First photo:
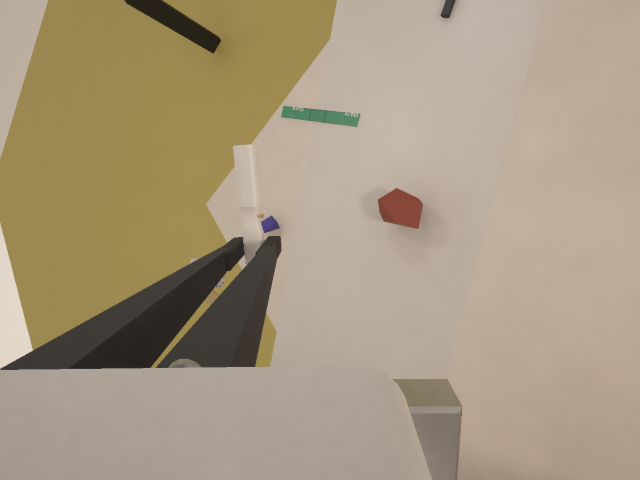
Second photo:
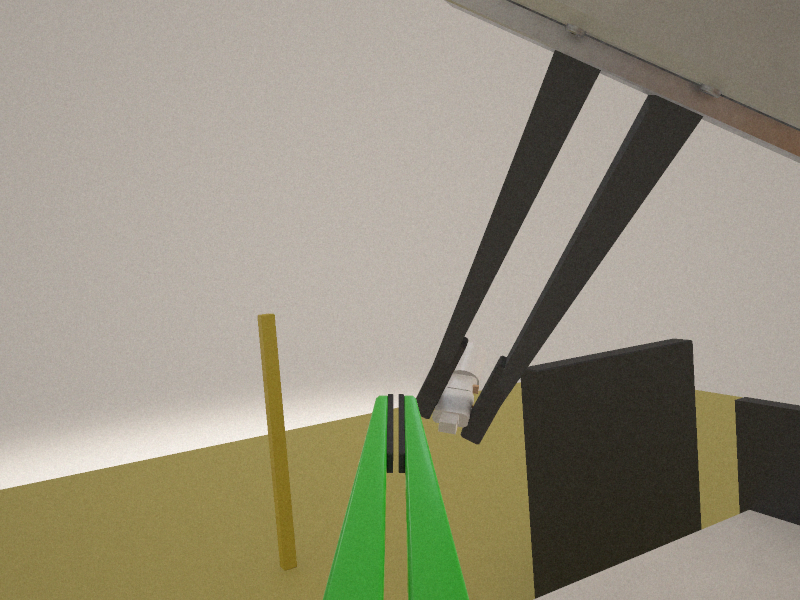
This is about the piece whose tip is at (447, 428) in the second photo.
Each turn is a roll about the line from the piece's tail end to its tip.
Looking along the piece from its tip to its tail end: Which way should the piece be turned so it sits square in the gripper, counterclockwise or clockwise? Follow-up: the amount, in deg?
clockwise, 19°

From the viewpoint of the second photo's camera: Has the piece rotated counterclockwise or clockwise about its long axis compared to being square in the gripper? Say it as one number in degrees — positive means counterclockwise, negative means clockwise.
19
